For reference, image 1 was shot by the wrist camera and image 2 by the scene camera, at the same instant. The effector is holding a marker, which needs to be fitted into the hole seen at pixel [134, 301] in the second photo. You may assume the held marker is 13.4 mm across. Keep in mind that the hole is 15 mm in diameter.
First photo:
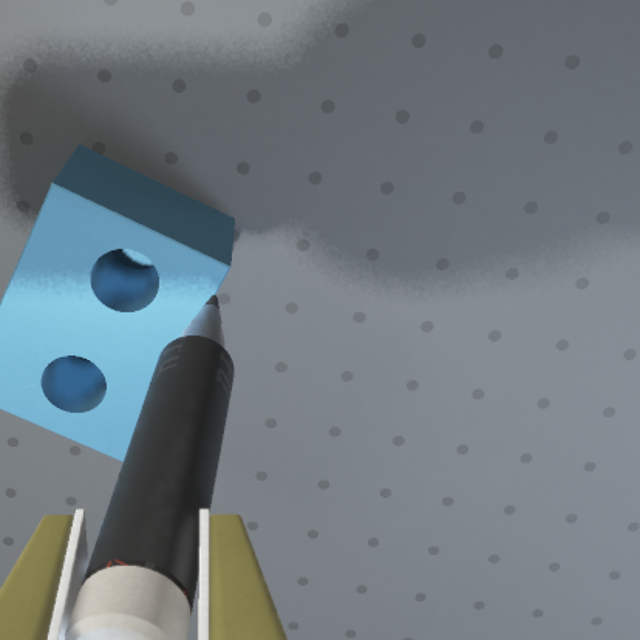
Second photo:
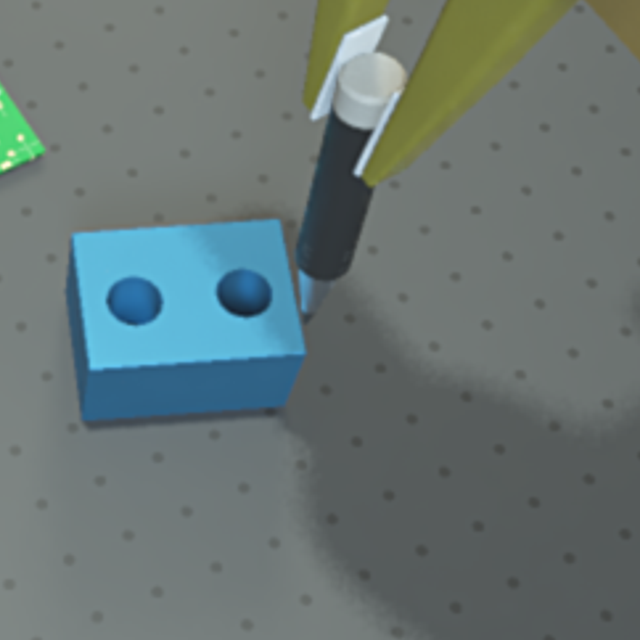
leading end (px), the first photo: x=214, y=297
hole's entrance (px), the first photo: x=73, y=384
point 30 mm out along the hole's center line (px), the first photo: x=44, y=462
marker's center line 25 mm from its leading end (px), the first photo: x=198, y=359
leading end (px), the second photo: x=305, y=322
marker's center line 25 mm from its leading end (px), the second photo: x=320, y=266
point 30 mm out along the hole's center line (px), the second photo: x=146, y=238
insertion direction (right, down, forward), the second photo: [0.00, 0.43, 0.90]
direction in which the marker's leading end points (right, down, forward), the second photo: [0.05, 0.46, 0.88]
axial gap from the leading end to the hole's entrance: 12.5 mm
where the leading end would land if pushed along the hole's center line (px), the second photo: x=295, y=346
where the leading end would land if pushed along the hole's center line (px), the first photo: x=217, y=272
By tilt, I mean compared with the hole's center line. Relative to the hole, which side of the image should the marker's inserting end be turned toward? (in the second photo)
Left
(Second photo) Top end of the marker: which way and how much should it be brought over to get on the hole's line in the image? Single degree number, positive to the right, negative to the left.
3°
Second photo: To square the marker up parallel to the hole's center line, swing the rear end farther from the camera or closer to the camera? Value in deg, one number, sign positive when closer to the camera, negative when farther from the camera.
+2
